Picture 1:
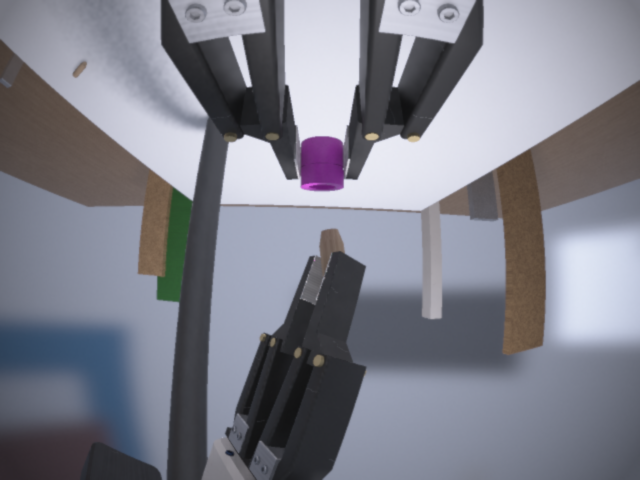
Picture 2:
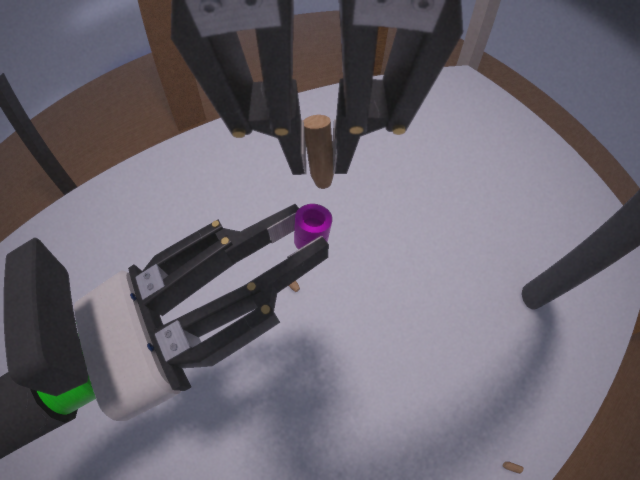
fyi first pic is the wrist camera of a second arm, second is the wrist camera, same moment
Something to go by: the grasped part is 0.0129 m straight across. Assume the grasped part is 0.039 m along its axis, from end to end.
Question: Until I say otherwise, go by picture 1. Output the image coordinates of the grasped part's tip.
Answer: (329, 230)

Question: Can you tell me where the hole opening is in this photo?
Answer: (322, 187)

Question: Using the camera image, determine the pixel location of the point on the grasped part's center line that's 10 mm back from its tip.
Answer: (331, 249)

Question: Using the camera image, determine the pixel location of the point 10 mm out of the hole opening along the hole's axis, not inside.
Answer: (322, 206)

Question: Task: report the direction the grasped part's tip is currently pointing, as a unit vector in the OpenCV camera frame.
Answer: [-0.12, -0.97, 0.19]

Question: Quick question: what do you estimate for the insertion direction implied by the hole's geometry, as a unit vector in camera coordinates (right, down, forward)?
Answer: [0.00, -1.00, 0.03]

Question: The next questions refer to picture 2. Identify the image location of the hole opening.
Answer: (314, 217)

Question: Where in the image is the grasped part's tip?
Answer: (323, 183)

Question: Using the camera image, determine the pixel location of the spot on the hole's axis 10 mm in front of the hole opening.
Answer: (315, 206)

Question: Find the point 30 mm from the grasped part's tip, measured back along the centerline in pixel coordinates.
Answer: (318, 138)

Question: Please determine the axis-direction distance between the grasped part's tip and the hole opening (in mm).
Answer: 21.6 mm

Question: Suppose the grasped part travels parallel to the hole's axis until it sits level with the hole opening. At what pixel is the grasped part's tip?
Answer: (319, 209)

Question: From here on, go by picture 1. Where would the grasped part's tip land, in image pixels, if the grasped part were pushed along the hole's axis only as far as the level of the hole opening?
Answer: (329, 189)

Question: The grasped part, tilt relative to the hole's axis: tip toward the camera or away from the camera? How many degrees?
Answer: away, 9°

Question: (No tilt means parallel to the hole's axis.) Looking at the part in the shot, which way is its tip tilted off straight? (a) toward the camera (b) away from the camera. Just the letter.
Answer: b

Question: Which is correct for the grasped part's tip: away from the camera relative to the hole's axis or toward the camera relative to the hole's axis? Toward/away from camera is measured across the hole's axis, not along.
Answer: away

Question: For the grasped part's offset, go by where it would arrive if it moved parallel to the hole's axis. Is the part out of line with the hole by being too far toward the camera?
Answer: No

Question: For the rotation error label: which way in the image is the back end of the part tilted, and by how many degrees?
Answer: Right, 7°

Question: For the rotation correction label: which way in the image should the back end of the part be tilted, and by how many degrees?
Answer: Left, 7°
